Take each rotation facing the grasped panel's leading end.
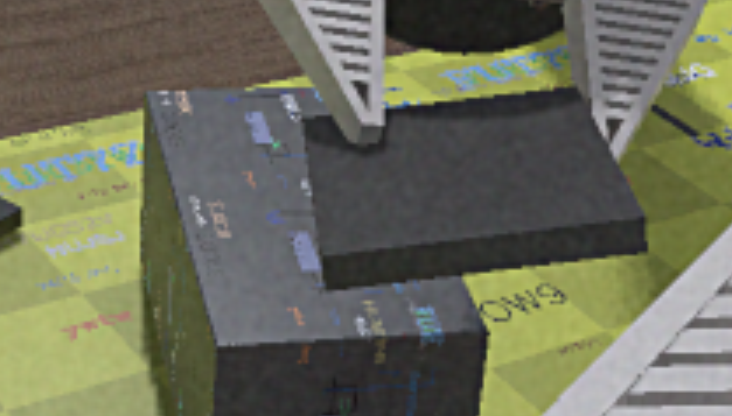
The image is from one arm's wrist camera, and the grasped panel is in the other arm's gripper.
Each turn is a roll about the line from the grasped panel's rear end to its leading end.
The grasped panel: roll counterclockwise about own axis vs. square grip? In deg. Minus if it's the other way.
16
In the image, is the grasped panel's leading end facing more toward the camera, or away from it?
Toward
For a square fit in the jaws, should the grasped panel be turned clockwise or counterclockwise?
Clockwise
